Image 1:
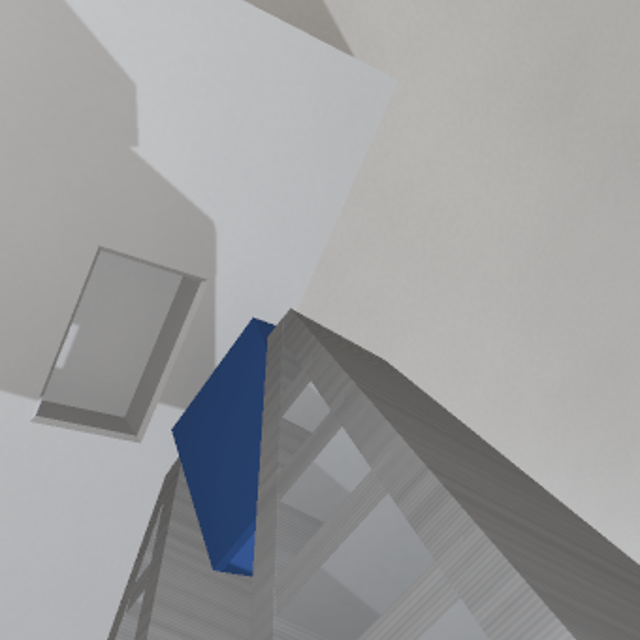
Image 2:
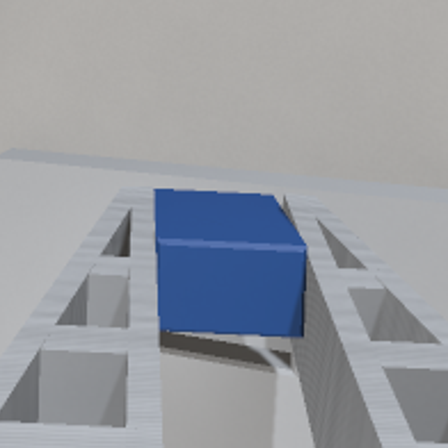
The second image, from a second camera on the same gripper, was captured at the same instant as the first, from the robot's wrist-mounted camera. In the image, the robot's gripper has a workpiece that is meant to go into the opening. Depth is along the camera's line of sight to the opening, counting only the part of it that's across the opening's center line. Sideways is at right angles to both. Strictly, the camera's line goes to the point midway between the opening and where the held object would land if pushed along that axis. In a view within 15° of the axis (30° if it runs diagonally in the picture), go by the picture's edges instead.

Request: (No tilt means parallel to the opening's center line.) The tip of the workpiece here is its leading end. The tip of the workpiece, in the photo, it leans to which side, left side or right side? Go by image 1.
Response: right
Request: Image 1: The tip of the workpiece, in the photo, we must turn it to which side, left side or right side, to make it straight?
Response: left
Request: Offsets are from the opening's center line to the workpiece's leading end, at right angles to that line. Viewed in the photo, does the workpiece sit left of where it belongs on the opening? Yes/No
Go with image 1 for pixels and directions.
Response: No
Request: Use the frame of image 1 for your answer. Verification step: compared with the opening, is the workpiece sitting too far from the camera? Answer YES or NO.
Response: YES
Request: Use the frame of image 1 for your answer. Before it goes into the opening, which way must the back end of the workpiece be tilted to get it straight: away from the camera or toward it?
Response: The back end must be tilted 8.8° toward the camera.
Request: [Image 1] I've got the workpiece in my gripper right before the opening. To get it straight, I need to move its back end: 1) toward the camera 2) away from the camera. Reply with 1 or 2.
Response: 1
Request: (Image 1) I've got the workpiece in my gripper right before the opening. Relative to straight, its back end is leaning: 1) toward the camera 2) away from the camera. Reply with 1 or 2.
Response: 2
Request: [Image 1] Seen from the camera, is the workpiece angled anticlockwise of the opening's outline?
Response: No
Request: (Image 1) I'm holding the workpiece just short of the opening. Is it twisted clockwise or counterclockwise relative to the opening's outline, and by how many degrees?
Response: Clockwise, 2.3 degrees.
